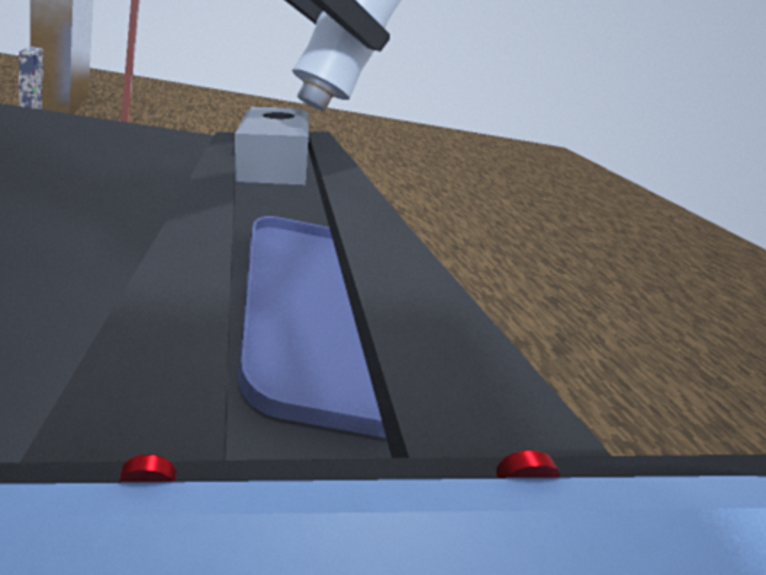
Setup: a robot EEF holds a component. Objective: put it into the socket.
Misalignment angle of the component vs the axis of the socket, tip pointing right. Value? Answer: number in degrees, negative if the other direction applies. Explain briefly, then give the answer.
Tip at (310, 103)
10 mm back along its center line: (327, 72)
If it were straight, that would be at (312, 68)
The difference has a component of 15.1 px right
At about 3.55 px/mm, that's 15.1 / 3.55 = 4.3 mm
Its rear end leans asin(4.3 / 10) = 25° that way, so its tip points left
=> -25
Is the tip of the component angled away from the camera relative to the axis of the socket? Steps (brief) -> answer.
If it were straight, the component would be seen about 78° from end-on
It's seen about 99° from end-on
Its rear end leans 99 - 78 = 21° away from the camera, so its tip points toward the camera
=> no
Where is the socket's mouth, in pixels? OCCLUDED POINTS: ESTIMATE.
(278, 115)
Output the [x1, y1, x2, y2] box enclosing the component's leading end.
[296, 96, 324, 111]
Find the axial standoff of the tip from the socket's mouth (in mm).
4.7 mm
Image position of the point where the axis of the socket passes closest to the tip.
(279, 100)
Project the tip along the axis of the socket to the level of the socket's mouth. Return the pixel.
(309, 119)
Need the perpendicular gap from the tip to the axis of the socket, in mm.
10.1 mm
